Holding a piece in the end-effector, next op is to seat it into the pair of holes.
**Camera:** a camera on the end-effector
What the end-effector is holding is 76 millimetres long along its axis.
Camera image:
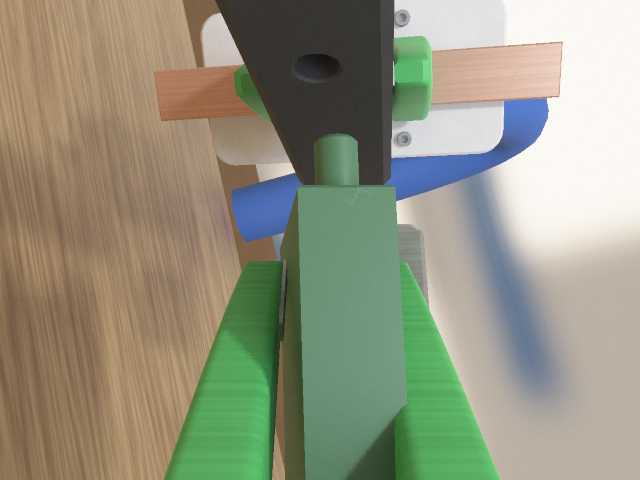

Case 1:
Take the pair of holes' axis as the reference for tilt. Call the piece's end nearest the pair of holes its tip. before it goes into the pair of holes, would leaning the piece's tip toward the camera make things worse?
yes

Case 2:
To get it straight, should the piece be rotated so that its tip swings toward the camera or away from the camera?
Away from the camera

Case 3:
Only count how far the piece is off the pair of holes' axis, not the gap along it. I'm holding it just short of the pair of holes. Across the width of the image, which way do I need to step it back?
To the right.

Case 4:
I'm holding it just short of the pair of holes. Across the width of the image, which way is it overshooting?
To the left.

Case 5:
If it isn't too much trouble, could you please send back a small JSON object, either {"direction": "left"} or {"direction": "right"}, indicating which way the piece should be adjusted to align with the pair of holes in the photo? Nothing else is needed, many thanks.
{"direction": "right"}

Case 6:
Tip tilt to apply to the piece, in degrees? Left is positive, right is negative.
-1.9°
